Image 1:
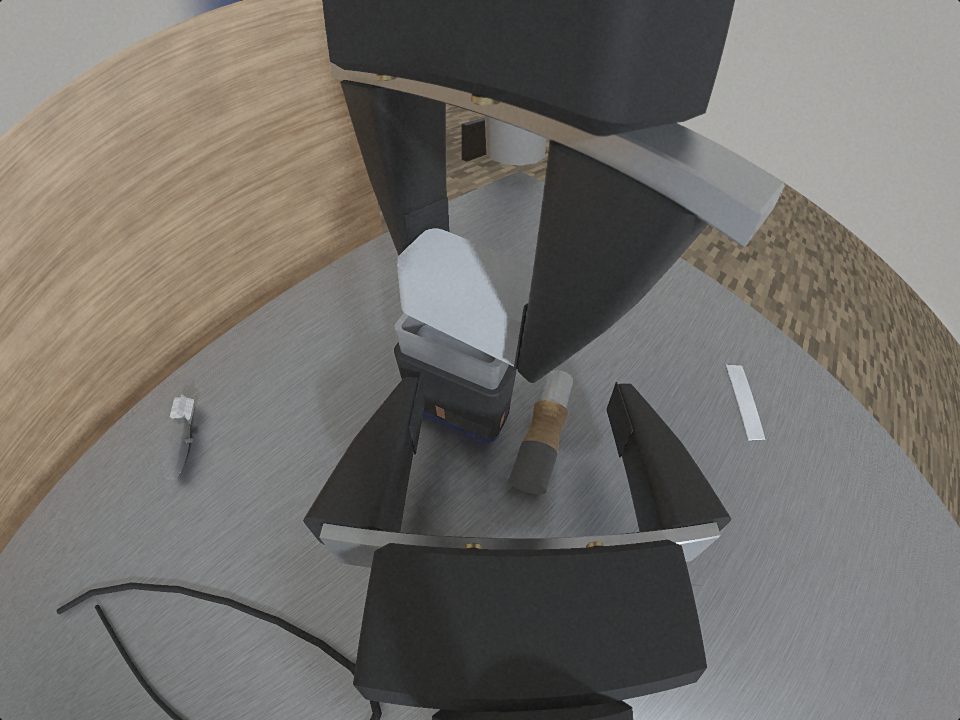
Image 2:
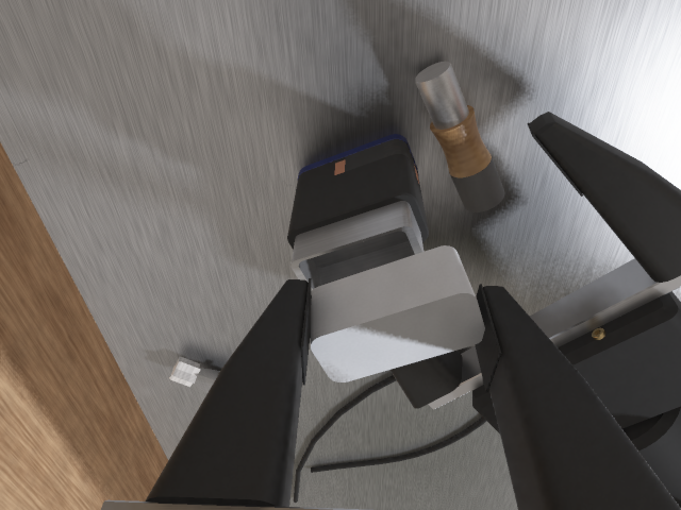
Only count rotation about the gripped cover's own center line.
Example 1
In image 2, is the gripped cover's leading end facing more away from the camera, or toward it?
Away
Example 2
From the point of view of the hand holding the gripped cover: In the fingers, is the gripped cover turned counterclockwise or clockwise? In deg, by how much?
Counterclockwise, 22°
